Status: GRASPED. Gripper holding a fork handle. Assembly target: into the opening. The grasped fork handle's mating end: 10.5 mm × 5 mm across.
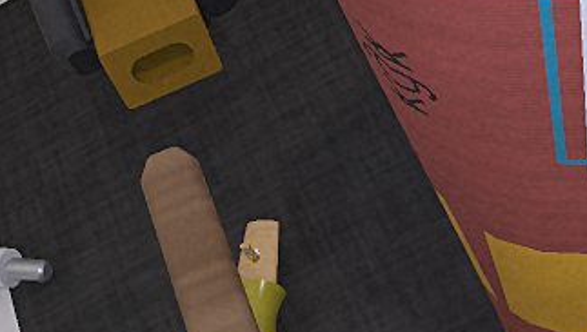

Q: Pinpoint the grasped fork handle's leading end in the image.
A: [164, 156]

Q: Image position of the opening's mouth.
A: [162, 63]

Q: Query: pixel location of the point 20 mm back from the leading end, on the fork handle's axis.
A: [194, 246]

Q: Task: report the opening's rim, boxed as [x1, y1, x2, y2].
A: [131, 42, 193, 83]

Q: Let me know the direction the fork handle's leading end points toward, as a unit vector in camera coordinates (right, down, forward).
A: [-0.31, -0.82, 0.48]

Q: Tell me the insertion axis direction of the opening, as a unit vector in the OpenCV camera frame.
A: [-0.31, -0.82, 0.48]

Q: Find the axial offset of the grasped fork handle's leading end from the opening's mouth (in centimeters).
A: 2.5

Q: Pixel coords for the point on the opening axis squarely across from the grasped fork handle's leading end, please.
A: [197, 160]

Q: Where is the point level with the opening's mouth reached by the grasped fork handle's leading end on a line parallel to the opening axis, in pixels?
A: [131, 58]

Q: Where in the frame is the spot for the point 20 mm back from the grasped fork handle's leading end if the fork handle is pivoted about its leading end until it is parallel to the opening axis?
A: [194, 246]

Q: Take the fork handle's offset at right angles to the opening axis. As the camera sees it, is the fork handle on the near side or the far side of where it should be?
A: the near side

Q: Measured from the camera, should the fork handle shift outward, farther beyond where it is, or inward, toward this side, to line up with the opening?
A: Outward

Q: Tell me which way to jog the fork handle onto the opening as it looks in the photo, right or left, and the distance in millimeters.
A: Right, 5 millimeters

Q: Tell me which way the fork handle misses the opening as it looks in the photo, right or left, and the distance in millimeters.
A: Left, 5 millimeters

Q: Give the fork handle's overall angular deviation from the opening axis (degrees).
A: 0.0
